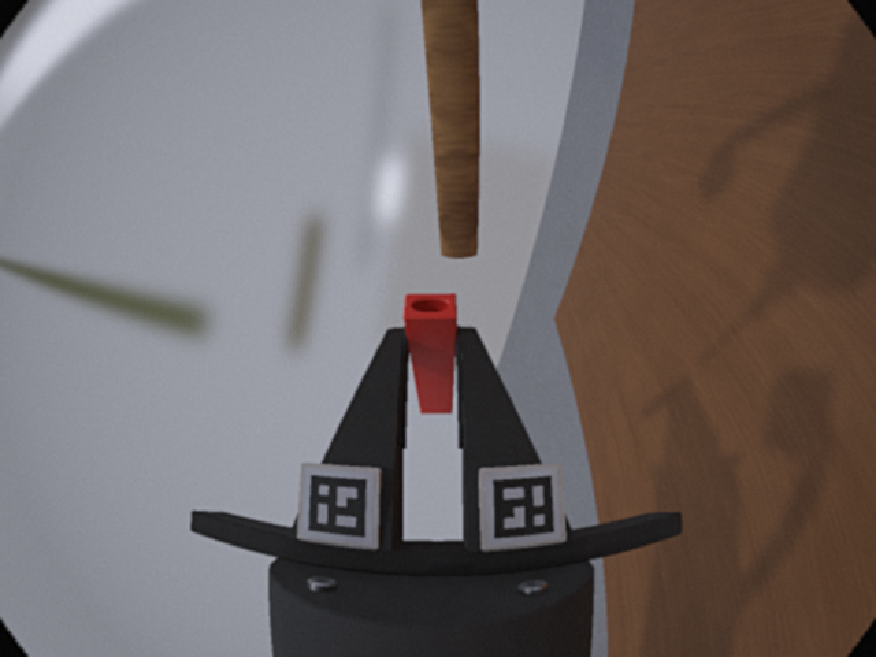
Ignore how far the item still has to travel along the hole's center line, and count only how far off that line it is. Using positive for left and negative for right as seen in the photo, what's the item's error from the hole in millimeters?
-6.7 mm
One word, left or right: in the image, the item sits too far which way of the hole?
right
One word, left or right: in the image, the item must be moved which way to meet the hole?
left
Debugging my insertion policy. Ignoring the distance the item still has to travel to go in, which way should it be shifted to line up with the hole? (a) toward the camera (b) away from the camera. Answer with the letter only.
a
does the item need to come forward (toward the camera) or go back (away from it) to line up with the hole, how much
forward, 5.0 mm
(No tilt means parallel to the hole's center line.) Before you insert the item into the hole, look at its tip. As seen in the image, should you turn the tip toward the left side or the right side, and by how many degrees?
The left side, 2 degrees
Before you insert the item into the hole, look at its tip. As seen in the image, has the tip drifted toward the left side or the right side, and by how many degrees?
The right side, 2 degrees
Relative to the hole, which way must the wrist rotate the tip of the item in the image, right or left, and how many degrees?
Left, 2 degrees
